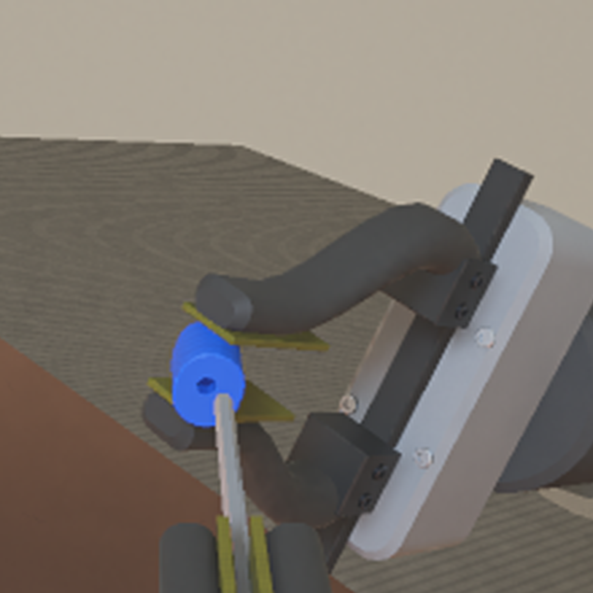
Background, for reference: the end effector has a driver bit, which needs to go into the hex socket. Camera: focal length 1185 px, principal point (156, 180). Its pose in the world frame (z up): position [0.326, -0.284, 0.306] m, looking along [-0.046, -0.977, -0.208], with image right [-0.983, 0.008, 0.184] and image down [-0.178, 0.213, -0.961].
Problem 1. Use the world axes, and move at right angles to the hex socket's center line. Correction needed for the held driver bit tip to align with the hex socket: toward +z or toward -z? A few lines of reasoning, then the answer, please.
Move to the right ≈ -2.7 mm, along [-0.96, 0.02, 0.27]
Move away from the viewer ≈ 4.7 mm, along [-0.28, -0.07, -0.96]
z: -2.7 × 0.27 + 4.7 × -0.96 = -5.2 mm
Answer: -z
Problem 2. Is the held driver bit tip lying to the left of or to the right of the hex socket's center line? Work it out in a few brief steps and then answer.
Tip at (223, 400), hex socket at (206, 386)
Gap along the axis ≈ 15.4 mm
Pushed straight in, it lands at (219, 362)
Its miss has a component of 14.6 px to the right
Scale that way ≈ 5.36 px/mm
Offset = 14.6 / 5.36 = 2.7 mm
Answer: right
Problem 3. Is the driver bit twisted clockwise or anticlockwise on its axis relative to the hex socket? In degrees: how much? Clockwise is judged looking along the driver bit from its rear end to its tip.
Unclear from this view: somewhere between 8° clockwise and 32° anticlockwise. A closer look or another angle would help.
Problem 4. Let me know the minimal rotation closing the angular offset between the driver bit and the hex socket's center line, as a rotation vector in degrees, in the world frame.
[0, 0, 0]
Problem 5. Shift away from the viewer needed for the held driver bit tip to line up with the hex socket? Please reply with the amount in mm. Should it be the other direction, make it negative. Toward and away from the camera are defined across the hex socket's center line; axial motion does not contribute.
4.7
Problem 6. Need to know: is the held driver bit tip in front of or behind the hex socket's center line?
in front
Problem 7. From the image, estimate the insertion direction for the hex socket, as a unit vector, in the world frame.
[0.00, -1.00, 0.08]
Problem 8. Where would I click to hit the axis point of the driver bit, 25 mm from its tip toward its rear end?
(230, 476)
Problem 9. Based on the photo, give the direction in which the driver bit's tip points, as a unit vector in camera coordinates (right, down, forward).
[0.01, -0.29, 0.96]
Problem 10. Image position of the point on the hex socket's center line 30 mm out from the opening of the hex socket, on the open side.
(213, 469)
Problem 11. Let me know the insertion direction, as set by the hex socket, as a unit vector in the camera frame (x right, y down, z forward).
[0.01, -0.29, 0.96]
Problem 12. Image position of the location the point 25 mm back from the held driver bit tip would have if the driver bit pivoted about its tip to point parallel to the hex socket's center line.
(231, 476)
